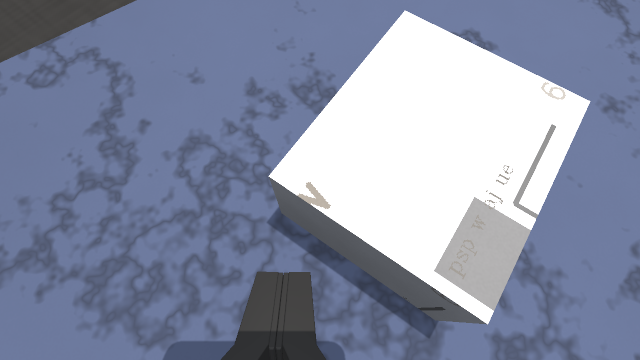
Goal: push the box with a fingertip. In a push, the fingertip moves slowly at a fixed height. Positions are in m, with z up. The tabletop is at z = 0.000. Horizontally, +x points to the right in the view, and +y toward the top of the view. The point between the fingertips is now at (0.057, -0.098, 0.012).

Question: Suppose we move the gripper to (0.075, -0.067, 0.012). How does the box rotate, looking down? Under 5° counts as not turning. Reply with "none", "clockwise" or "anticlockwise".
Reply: clockwise

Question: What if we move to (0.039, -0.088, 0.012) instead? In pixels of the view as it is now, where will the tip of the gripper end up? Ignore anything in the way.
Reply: (232, 253)
